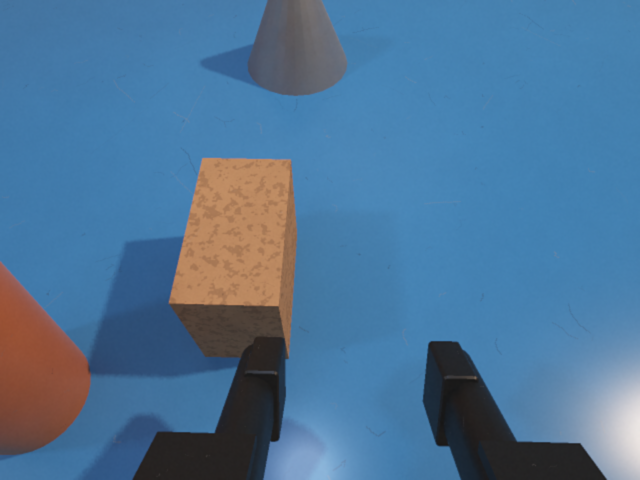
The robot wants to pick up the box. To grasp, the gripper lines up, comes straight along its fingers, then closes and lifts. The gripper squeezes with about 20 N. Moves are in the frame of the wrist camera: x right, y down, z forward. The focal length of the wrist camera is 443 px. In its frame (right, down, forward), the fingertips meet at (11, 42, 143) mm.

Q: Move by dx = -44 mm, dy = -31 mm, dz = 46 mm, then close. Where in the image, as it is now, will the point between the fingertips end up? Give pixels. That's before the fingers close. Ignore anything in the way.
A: (242, 267)

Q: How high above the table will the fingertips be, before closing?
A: 35 mm

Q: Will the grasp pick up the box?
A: Yes

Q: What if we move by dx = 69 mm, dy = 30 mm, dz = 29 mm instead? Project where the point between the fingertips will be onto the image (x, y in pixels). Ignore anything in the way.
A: (527, 425)

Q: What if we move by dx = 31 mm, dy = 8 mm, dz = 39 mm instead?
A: (422, 361)
